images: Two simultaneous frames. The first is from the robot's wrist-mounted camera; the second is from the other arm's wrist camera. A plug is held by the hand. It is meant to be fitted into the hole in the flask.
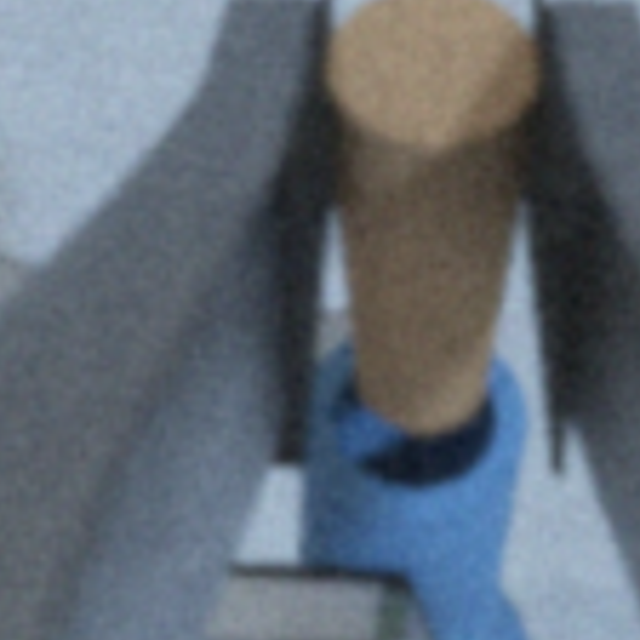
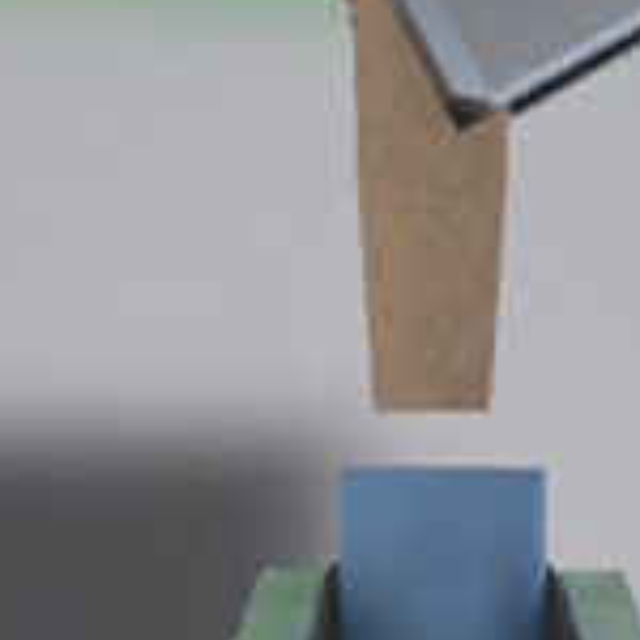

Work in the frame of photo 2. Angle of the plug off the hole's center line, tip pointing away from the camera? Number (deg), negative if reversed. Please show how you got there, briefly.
If it were straight, the plug would be seen about 92° from end-on
It's seen about 90° from end-on
Its rear end leans 92 - 90 = 2° towards the camera, so its tip points away from the camera
Answer: 2

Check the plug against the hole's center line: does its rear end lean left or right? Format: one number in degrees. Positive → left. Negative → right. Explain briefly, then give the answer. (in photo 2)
Tip at (431, 411)
20 mm back along its center line: (432, 181)
If it were straight, that would be at (431, 182)
The difference has a component of 0.3 px right
At about 11.35 px/mm, that's 0.3 / 11.35 = 0.0 mm
Its rear end leans asin(0.0 / 20) = 0° that way
Answer: 0

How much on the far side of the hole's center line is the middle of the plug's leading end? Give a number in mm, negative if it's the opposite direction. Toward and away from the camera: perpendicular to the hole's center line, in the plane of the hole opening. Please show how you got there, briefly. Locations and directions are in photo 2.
Photo 2: tip at (431, 411), hole at (442, 468)
Photo 1: tip at (422, 374), hole at (414, 415)
Let g be the gap along the axis, d the offset away from photo 2's camera, and s the offset to the right in photo 2
s ≈ -0.9 mm
In photo 2 it looks 5.0 mm out along the axis: 1.0 g + 0.01 d = 5.0
In photo 1 it looks 0.3 mm across the axis (right is positive): 1.0 d - 0.07 s = 0.3
Solving: g = 5.0 mm, d = 0.2 mm
Answer: 0.2
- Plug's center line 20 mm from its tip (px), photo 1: (427, 229)
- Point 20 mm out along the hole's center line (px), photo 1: (428, 279)
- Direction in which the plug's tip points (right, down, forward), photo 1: [-0.02, 0.65, 0.76]
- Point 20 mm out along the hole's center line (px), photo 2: (442, 240)
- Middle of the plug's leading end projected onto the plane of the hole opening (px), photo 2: (431, 468)
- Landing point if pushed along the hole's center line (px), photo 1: (419, 406)

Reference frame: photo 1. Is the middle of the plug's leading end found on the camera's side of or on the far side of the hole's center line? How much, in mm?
0.9 mm to the far side

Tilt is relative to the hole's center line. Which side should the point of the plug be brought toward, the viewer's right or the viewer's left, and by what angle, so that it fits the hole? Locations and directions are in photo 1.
The viewer's left, 2°

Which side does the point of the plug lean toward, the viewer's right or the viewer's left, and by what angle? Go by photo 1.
The viewer's right, 2°
